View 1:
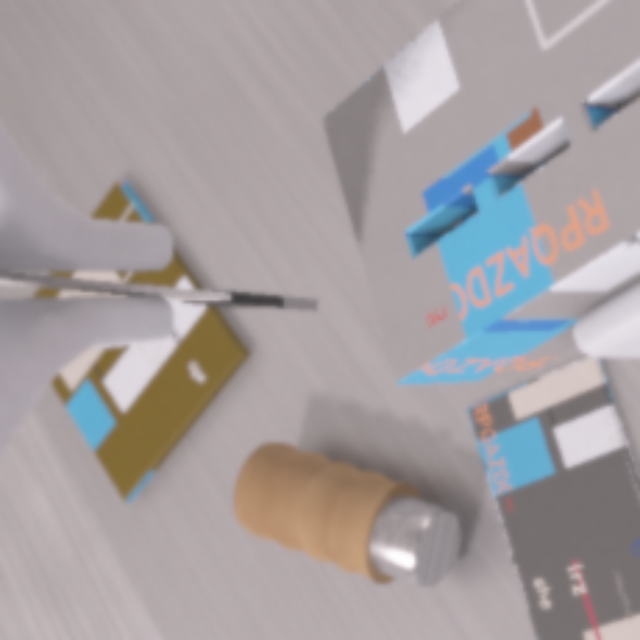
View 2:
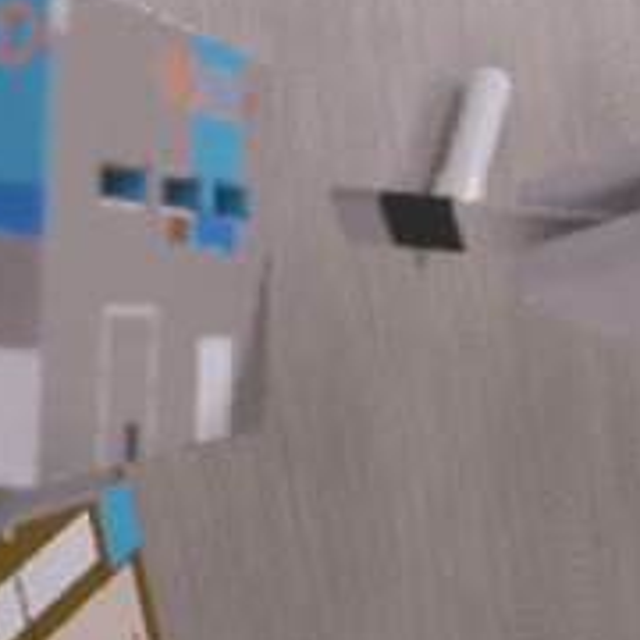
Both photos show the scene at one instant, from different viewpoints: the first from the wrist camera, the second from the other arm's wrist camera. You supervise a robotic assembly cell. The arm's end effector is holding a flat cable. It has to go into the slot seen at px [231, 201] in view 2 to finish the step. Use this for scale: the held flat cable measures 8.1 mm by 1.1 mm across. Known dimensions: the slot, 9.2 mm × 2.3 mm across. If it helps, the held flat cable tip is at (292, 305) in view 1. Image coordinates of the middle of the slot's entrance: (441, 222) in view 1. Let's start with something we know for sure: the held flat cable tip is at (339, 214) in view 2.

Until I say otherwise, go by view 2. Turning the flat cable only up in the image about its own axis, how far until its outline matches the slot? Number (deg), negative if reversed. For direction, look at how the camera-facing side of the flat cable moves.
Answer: -24

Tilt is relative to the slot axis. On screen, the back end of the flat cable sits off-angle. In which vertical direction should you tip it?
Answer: Up

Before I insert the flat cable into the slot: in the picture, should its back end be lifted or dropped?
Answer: Lifted

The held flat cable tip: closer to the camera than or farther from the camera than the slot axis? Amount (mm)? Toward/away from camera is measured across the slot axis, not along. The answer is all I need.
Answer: farther, 19 mm

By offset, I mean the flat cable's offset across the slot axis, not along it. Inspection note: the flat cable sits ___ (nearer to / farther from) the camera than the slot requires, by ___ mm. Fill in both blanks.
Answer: Farther from, 19 mm

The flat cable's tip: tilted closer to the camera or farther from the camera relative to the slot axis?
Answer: farther

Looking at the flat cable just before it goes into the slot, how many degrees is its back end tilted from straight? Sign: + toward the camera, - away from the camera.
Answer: +2°

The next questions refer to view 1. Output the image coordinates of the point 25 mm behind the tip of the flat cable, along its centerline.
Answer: (63, 283)

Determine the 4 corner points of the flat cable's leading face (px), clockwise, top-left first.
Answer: (268, 299), (318, 299), (317, 311), (267, 310)

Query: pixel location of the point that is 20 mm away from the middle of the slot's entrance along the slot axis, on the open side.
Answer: (260, 215)

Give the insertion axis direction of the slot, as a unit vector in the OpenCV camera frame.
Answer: [0.78, 0.00, 0.63]

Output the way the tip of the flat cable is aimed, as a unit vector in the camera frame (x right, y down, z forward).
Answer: [0.77, 0.08, 0.63]

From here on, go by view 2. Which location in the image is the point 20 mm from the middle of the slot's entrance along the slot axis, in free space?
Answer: (505, 206)

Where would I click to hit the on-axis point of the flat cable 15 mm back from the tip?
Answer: (521, 231)

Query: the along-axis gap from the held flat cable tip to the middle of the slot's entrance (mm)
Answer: 4 mm

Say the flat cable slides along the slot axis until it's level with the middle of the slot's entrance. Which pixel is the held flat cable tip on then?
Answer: (292, 213)

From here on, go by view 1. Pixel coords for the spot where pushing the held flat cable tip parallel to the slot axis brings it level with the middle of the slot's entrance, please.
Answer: (324, 305)

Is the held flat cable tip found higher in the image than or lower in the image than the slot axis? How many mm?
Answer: lower, 8 mm

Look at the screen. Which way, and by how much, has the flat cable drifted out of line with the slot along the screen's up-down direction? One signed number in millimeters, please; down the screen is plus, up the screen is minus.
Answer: +8 mm

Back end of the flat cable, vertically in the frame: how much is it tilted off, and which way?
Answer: 5°, up

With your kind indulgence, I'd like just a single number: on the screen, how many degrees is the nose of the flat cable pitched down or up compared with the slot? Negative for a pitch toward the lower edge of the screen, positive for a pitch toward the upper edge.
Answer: -5°
